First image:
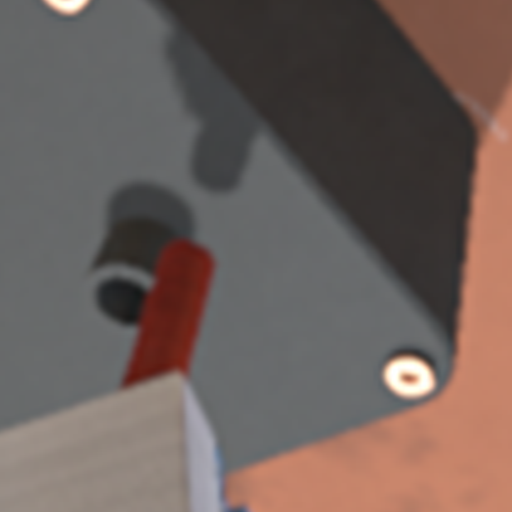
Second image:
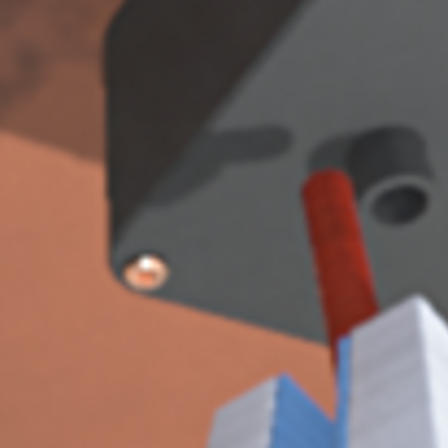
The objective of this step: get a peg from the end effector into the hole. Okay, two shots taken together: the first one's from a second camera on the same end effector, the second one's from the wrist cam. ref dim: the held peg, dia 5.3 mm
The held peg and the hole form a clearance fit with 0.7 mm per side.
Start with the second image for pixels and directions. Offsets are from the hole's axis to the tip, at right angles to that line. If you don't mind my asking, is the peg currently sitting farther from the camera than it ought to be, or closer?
closer

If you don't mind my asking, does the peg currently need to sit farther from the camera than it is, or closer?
farther

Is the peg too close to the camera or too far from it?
Too close

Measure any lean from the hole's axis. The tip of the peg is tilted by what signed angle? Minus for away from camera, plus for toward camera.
-3°

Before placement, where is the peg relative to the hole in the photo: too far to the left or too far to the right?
It's too far to the left.

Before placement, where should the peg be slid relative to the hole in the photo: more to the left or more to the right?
It should be slid more to the right.

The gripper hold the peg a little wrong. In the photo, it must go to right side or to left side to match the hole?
Right side
